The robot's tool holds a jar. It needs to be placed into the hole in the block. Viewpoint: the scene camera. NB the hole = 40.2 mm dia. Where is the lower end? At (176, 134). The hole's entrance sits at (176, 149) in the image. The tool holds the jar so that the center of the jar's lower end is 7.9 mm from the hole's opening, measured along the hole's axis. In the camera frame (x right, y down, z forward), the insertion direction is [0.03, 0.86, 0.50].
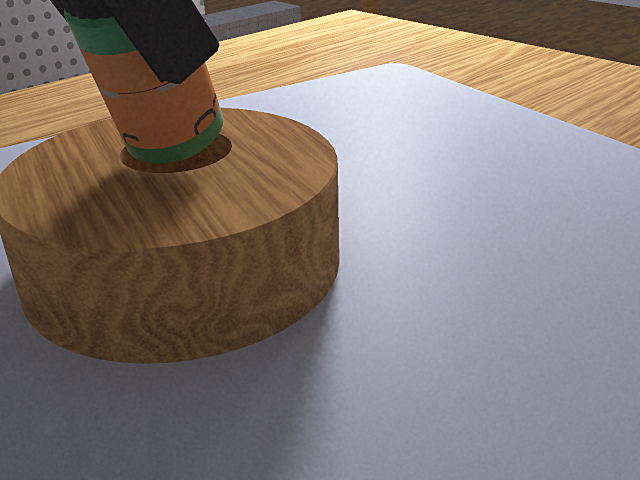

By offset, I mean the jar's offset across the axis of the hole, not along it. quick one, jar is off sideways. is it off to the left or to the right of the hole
to the right

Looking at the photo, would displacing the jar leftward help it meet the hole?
Yes

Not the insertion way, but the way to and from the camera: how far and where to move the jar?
6 mm farther from the camera

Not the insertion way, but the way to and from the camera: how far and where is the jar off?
6 mm too close to the camera

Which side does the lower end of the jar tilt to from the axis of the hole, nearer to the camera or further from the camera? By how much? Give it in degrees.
14° further

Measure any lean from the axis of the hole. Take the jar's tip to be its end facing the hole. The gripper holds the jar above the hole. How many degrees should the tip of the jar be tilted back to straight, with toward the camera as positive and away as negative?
+14°

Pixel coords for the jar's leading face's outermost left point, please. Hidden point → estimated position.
(133, 146)

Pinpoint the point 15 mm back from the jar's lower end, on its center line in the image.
(162, 99)

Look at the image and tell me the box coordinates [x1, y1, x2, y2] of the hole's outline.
[119, 129, 231, 172]

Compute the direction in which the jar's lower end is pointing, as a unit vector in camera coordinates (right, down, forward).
[0.17, 0.68, 0.71]

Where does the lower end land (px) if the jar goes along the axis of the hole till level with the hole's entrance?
(179, 155)

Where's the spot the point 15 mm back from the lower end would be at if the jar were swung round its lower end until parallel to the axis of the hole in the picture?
(170, 93)

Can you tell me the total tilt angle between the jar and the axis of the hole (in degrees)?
18
